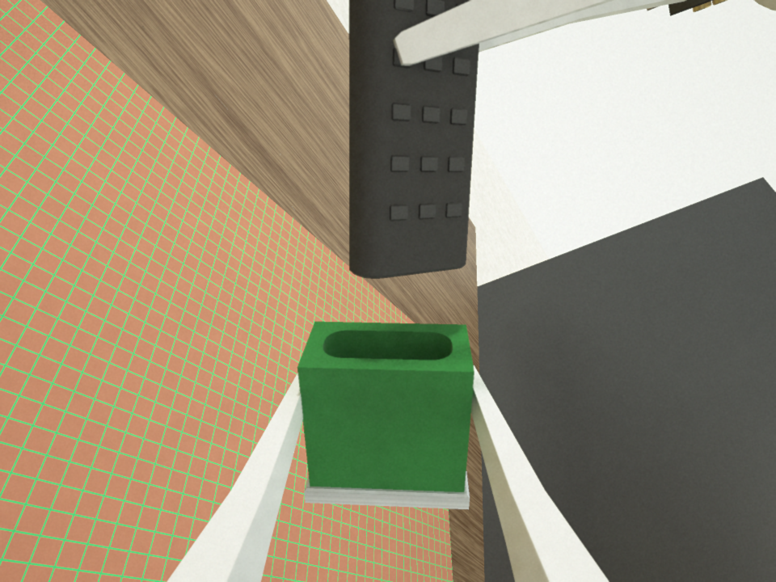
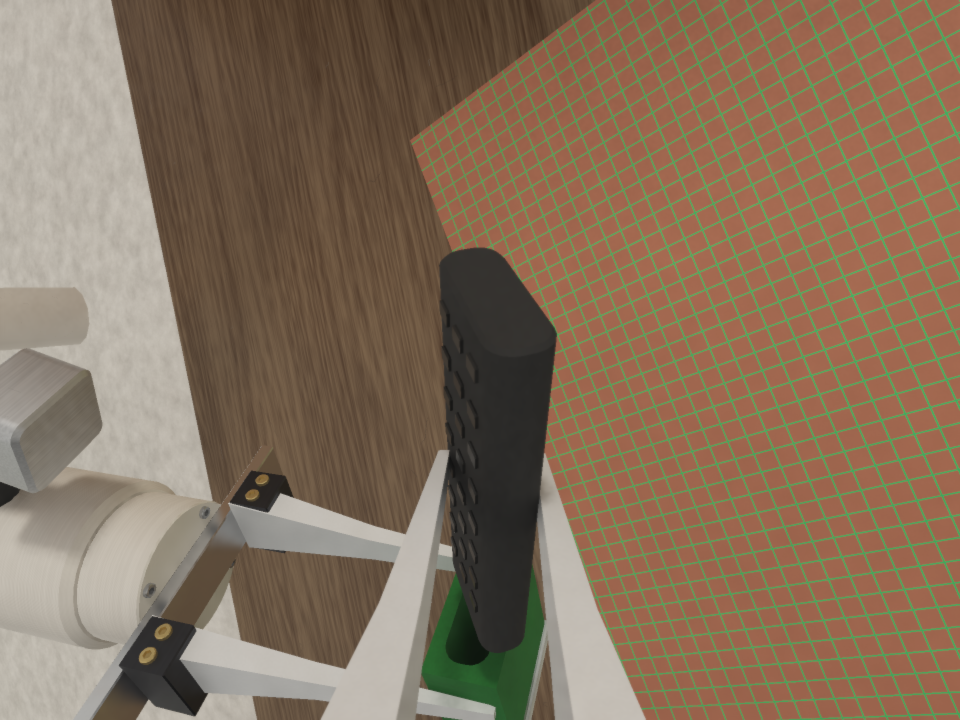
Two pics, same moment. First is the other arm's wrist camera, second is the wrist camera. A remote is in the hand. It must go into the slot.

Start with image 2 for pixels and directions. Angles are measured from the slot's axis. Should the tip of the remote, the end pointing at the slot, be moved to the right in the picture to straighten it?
Yes

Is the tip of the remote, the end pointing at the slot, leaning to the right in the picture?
No

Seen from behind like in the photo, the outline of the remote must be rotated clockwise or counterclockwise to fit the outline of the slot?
clockwise

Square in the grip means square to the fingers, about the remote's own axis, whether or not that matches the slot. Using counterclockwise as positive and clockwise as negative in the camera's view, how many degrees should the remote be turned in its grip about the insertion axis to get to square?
-21°

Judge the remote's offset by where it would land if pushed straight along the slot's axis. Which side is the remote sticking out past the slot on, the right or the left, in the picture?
right

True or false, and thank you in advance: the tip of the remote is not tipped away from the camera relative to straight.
False

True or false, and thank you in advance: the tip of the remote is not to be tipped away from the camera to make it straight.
True

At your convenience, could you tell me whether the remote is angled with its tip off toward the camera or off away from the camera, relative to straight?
Away

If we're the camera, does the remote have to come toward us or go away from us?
away from us

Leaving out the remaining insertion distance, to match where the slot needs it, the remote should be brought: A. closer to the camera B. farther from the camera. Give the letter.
B
